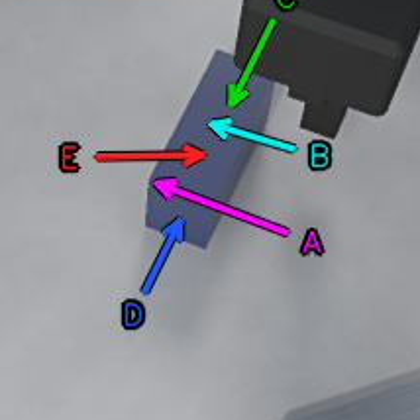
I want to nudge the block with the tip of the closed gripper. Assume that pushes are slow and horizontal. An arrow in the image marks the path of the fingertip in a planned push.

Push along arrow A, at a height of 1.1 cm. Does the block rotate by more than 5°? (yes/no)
yes

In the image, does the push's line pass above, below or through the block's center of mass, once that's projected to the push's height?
Below it

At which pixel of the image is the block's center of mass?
(211, 148)

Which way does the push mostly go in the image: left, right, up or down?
left

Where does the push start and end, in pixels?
From (286, 232) to (157, 183)
